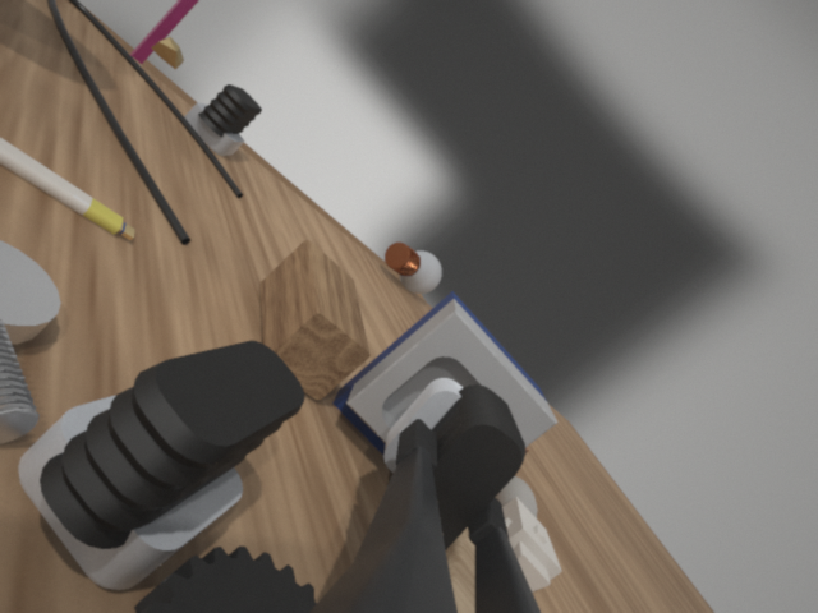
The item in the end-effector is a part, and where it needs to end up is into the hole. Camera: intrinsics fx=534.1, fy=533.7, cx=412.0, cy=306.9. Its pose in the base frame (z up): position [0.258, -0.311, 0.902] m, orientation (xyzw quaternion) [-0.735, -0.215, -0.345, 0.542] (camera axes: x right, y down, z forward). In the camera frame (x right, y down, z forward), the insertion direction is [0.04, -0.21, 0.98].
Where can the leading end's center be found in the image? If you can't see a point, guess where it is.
(447, 434)

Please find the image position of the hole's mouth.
(442, 414)

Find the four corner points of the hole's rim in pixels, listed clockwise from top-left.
(372, 409), (446, 347), (512, 418), (437, 477)

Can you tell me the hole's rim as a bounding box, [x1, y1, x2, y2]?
[372, 347, 512, 477]

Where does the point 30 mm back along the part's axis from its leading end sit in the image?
(452, 483)

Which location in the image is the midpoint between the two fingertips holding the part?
(451, 469)

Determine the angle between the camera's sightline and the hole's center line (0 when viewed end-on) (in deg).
24°

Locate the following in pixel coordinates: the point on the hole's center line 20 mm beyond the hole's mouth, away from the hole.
(442, 440)

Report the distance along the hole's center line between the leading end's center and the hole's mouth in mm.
19.5 mm

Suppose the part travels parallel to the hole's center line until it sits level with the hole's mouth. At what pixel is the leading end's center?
(446, 409)

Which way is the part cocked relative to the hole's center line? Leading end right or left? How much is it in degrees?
Left, 1°

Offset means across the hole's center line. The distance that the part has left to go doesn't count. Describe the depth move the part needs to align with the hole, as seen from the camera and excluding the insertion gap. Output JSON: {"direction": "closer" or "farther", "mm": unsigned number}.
{"direction": "farther", "mm": 1.8}

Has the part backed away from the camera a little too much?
No

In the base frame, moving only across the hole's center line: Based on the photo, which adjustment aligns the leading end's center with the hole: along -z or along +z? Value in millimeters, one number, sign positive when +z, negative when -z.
-2.3

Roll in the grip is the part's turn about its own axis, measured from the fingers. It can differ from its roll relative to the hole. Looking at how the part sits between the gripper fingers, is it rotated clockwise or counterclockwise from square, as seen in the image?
Counterclockwise

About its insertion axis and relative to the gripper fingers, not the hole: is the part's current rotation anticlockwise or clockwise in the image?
anticlockwise

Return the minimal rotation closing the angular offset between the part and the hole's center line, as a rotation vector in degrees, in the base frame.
[2, 0, 0]

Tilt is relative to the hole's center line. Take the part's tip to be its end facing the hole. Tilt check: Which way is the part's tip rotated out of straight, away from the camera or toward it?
The tip is rotated 2° away from the camera.

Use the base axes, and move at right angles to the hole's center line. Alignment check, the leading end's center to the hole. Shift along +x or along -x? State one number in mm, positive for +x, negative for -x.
0.5

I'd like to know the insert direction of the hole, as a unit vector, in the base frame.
[0.15, 0.99, 0.00]

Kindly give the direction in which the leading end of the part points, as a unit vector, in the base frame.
[0.15, 0.99, -0.04]

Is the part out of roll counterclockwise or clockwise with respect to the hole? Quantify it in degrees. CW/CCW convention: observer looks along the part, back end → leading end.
Counterclockwise, 9°

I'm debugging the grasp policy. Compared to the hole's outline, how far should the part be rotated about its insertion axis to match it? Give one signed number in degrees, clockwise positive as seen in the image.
9°
